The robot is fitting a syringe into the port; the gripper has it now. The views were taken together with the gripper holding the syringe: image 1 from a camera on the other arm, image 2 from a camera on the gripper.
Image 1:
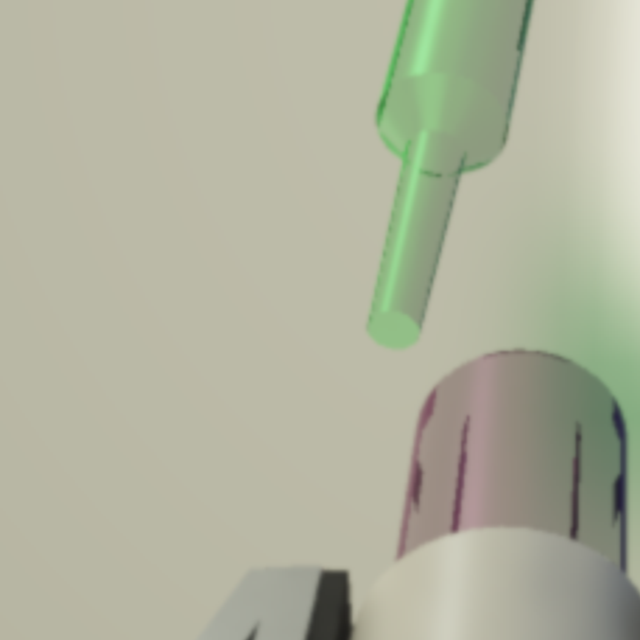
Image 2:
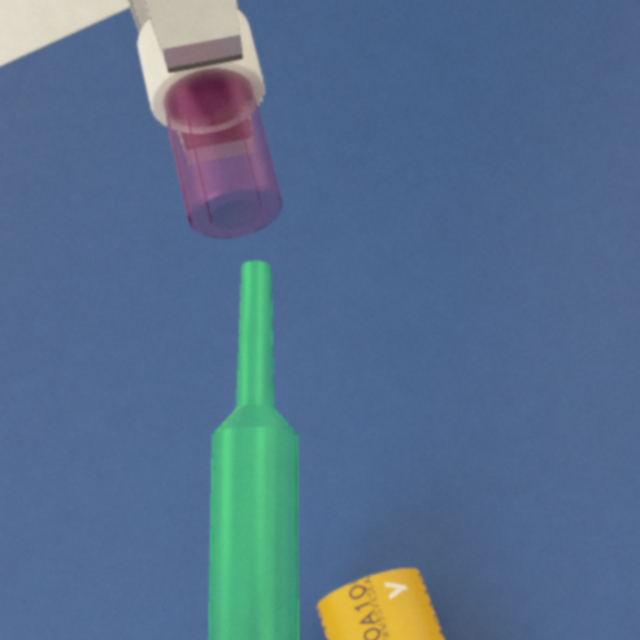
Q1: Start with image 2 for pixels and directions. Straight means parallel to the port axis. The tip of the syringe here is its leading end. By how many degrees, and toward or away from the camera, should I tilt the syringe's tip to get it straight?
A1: 4 degrees, away from the camera.
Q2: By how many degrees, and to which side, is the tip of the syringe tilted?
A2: 13° to the right
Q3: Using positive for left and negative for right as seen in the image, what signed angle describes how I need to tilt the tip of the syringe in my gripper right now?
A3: 13°
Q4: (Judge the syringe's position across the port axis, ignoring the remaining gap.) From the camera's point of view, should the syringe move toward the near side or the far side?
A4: Toward the far side.
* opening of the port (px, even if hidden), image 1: [521, 436]
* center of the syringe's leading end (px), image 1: [393, 330]
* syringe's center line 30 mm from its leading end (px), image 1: [464, 30]
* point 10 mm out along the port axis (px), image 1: [529, 337]
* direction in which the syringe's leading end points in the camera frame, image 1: [-0.05, 0.58, -0.81]
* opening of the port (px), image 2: [236, 215]
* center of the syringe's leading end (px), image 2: [256, 266]
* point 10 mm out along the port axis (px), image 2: [253, 286]
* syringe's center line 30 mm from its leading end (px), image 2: [254, 535]
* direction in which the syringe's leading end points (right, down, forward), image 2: [-0.02, -0.97, 0.25]
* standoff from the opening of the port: 11.8 mm
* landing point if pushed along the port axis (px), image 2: [234, 177]
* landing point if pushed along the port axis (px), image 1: [372, 446]
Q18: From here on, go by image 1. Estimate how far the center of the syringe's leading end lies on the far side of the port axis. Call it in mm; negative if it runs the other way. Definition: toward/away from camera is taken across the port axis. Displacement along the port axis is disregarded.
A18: 1.7
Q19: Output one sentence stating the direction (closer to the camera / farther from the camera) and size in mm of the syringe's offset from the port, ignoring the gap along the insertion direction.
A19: The syringe is 1.7 mm farther from the camera.
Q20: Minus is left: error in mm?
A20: -8.2 mm
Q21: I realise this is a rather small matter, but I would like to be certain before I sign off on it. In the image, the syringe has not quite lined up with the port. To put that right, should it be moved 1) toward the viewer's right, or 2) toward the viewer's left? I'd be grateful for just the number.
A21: 1
